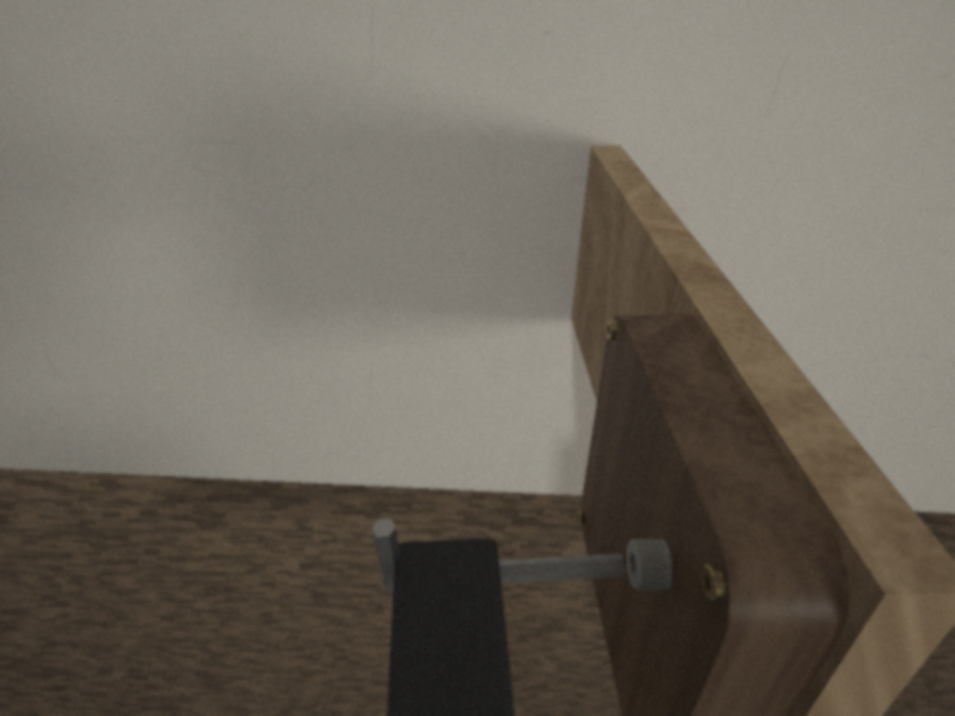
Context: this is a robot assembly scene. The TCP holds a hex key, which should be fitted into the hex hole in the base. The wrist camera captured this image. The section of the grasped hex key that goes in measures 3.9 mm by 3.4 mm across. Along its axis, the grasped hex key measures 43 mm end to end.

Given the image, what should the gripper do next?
Twist the hex key 4 degrees counterclockwise, as seen from its tail end. Then push it straight in.
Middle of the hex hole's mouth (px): (632, 564)
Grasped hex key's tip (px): (623, 565)
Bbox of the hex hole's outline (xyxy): [629, 552, 635, 577]
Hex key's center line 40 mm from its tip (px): (398, 576)
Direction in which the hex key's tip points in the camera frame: [1.00, -0.04, 0.02]
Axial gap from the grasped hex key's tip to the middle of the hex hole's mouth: 2 mm
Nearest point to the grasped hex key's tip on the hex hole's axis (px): (623, 564)
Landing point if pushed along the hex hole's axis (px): (632, 564)
